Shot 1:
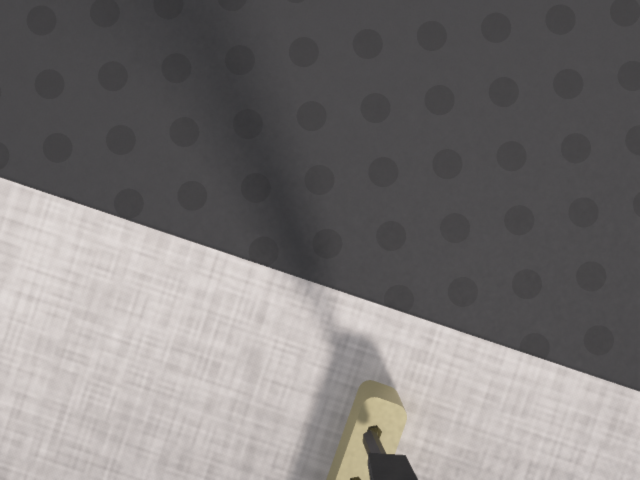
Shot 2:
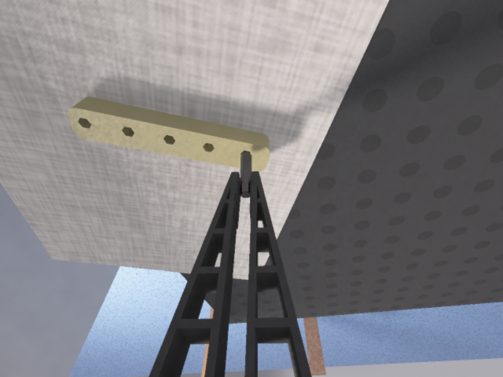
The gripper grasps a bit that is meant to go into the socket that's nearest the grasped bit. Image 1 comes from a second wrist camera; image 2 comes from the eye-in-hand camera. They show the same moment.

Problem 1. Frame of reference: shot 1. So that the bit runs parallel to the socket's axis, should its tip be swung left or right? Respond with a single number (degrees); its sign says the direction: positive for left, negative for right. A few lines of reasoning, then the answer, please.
Tip at (369, 437)
10 mm back along its center line: (375, 450)
If it were straight, that would be at (371, 450)
The difference has a component of 3.3 px right
At about 2.06 px/mm, that's 3.3 / 2.06 = 1.6 mm
Its rear end leans asin(1.6 / 10) = 9° that way, so its tip points left
=> -9
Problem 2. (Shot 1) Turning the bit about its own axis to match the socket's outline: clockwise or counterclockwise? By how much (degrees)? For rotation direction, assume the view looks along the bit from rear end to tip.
clockwise, 16 degrees
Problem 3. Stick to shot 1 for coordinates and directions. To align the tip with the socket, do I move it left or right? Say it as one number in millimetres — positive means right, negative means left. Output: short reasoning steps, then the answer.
Tip at (369, 437), socket at (373, 432)
Gap along the axis ≈ 4.6 mm
Pushed straight in, it lands at (368, 431)
Its miss has a component of 5.2 px left
Scale that way ≈ 1.87 px/mm
Offset = 5.2 / 1.87 = 2.8 mm
=> 2.8
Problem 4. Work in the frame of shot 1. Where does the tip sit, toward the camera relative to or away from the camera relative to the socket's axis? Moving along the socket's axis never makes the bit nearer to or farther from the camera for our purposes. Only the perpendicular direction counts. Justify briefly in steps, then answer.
Shot 1: tip at (369, 437), socket at (373, 432)
Shot 2: tip at (246, 155), socket at (245, 154)
Let g be the gap along the axis, d the offset away from shot 1's camera, and s the offset to the right in shot 1
s ≈ -2.8 mm
In shot 1 it looks 1.3 mm out along the axis: 0.56 g + 0.83 d + 0.01 s = 1.3
In shot 2 it looks 0.3 mm across the axis (right is positive): -0.92 d + 0.38 s = 0.3
Solving: g = 4.6 mm, d = -1.5 mm
=> toward
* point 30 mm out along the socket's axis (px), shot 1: (383, 478)
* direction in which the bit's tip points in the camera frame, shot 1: [-0.16, 0.00, 0.99]
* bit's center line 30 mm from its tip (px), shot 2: (245, 185)
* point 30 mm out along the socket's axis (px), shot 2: (244, 179)
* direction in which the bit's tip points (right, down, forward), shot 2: [-0.03, -0.78, 0.62]
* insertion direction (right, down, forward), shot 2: [0.00, -0.67, 0.74]
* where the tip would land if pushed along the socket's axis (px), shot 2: (246, 151)
